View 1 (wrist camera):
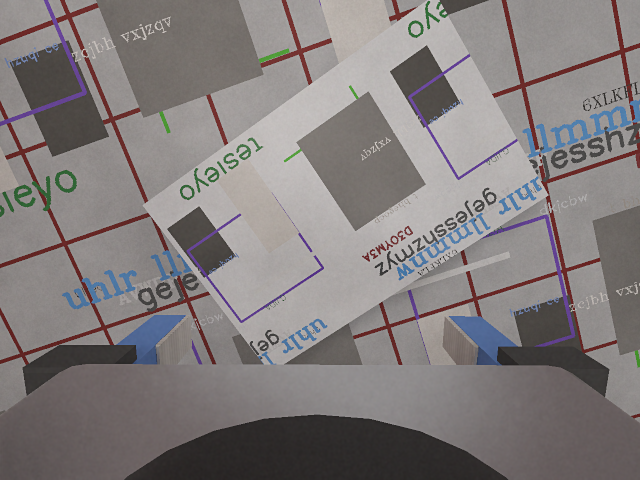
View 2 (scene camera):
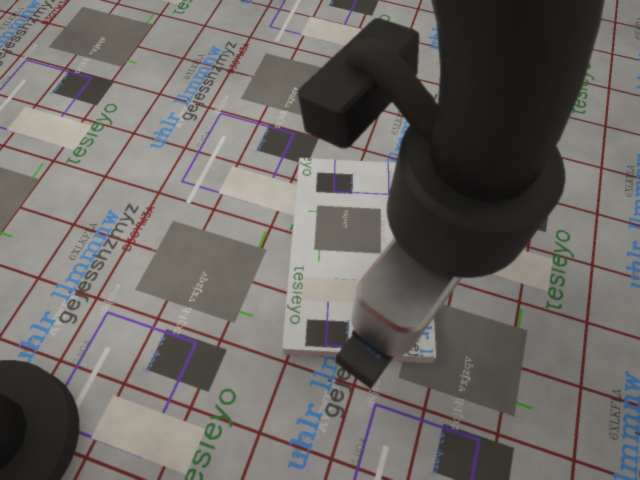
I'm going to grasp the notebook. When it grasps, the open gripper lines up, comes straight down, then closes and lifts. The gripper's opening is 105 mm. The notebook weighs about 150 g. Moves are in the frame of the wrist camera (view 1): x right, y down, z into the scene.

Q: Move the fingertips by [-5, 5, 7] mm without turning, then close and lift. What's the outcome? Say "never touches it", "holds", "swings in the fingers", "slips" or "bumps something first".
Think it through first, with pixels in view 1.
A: Open fingertips: [187, 336] and [426, 337]
Their height above the table: 24 mm
Way in: clear.
Between the pads: nothing. They close 11 mm short of it.
Answer: never touches it

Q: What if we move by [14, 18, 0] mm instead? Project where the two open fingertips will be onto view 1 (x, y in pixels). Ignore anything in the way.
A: [225, 374] and [477, 375]

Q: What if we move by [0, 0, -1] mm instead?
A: [190, 331] and [444, 332]
